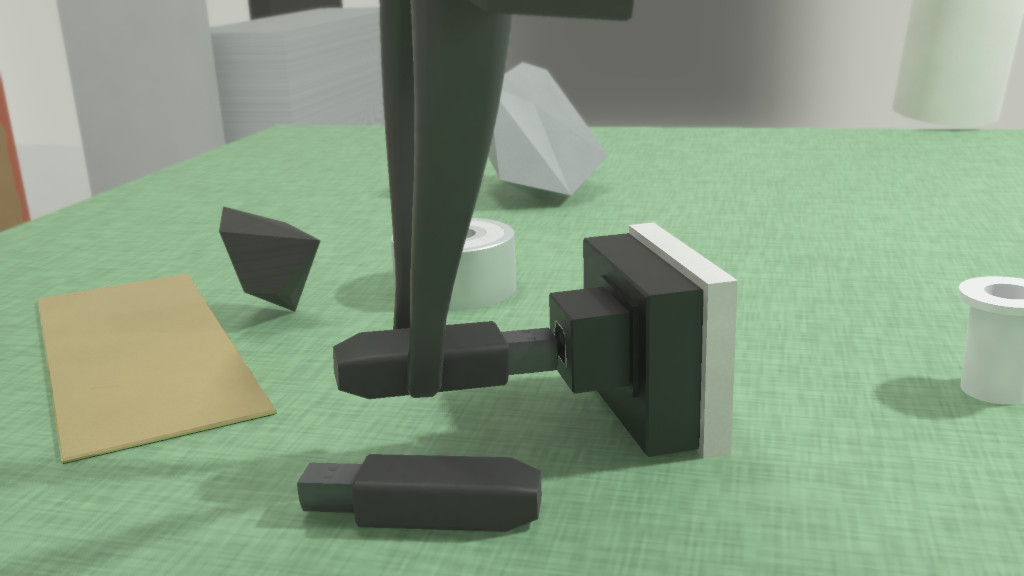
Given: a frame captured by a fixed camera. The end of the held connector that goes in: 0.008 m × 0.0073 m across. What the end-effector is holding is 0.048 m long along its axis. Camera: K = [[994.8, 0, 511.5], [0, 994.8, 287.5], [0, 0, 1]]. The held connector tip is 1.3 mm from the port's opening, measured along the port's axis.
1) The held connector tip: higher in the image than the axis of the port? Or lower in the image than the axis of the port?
Lower
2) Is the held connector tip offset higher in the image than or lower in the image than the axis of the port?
Lower
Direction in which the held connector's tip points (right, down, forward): [0.96, -0.07, 0.27]
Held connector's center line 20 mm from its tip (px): [465, 355]
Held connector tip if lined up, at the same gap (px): [554, 343]
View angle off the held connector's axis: 72°
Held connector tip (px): [552, 347]
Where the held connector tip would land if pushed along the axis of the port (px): [558, 346]
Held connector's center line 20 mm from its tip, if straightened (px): [464, 358]
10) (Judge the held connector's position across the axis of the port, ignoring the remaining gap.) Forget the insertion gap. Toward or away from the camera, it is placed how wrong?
Too far away from the camera
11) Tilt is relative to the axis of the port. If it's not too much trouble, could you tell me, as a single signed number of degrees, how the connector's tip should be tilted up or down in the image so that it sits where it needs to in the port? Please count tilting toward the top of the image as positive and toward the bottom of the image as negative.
+2°
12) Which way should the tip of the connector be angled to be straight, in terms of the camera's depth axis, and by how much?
Toward the camera, 4°
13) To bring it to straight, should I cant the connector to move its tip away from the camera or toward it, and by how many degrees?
Tip toward the camera, 4°
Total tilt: 4°
